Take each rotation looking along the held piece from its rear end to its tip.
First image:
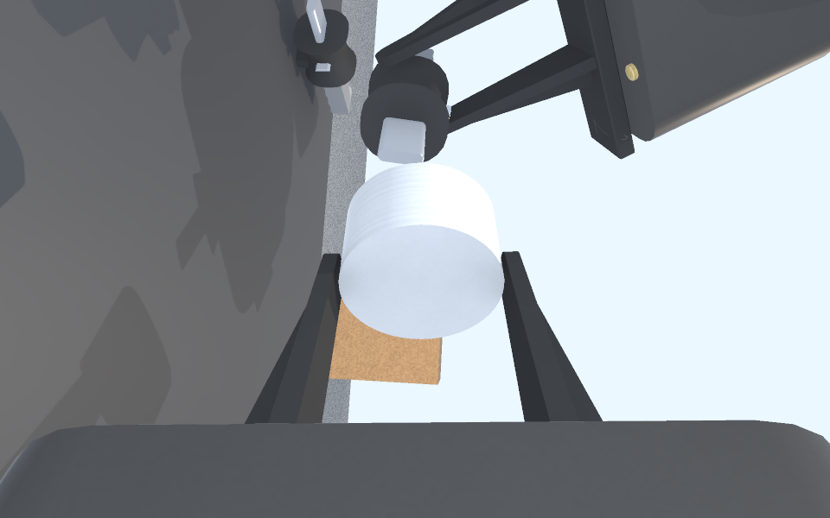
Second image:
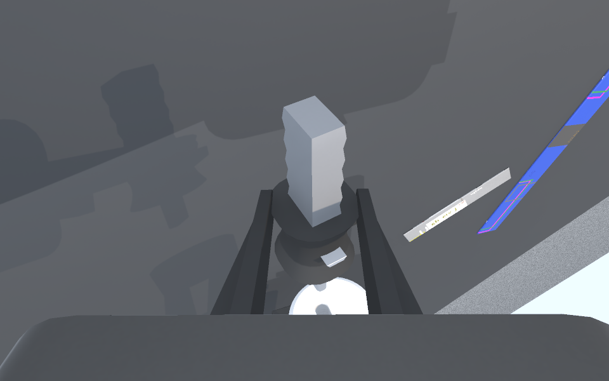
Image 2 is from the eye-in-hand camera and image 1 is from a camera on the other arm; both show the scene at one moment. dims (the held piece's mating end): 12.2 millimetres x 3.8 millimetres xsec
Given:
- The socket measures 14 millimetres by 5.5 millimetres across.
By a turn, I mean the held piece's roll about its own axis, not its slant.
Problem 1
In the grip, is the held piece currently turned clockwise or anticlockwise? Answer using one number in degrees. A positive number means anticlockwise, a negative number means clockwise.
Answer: +30
